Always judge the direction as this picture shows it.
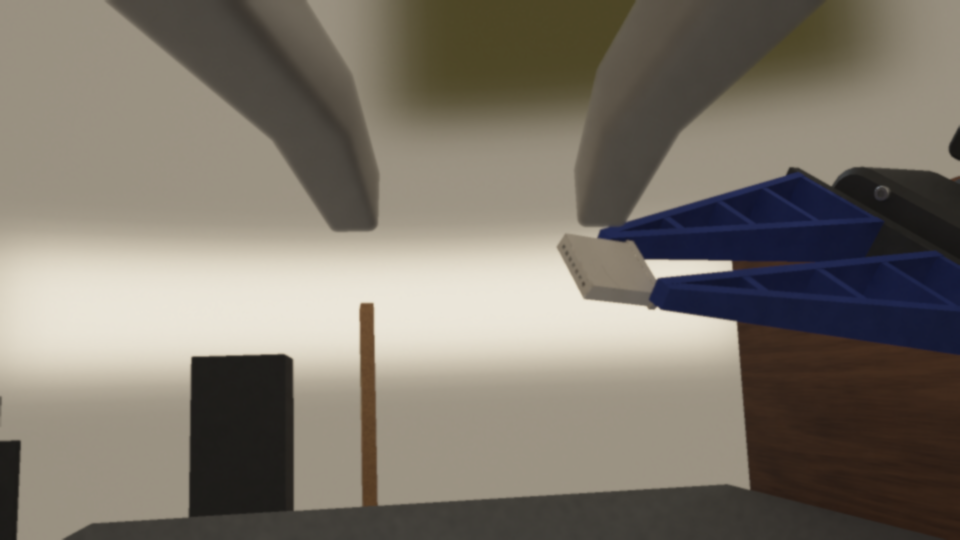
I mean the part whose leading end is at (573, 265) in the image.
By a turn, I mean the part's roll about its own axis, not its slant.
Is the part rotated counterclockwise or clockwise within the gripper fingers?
Clockwise
